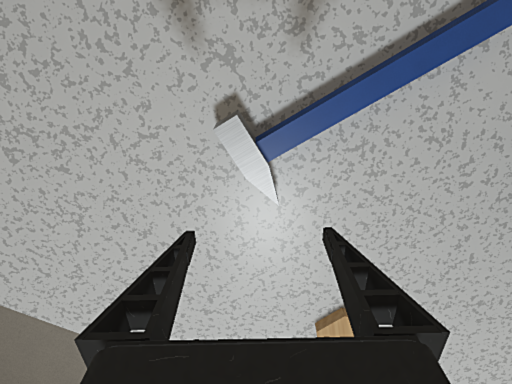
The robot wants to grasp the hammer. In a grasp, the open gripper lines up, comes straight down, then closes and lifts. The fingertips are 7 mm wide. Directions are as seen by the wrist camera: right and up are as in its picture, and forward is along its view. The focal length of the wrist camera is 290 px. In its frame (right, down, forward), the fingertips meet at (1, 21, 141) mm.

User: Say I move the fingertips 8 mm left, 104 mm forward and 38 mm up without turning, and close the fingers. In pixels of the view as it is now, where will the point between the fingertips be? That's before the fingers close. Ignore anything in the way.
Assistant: (247, 172)

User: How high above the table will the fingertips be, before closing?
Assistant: 12 mm

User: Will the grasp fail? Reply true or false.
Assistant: false
